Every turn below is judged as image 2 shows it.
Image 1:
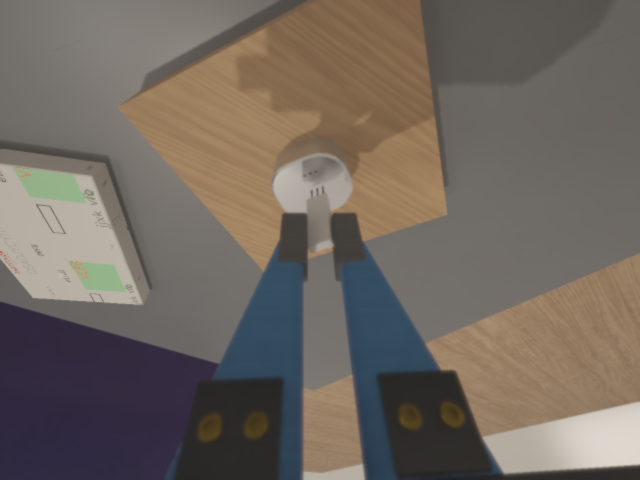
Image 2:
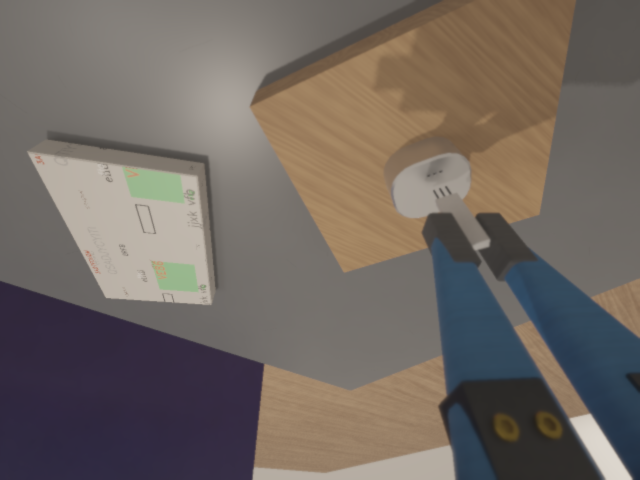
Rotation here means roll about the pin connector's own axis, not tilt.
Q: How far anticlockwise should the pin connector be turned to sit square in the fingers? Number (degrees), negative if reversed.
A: -23
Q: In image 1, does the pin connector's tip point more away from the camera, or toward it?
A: away
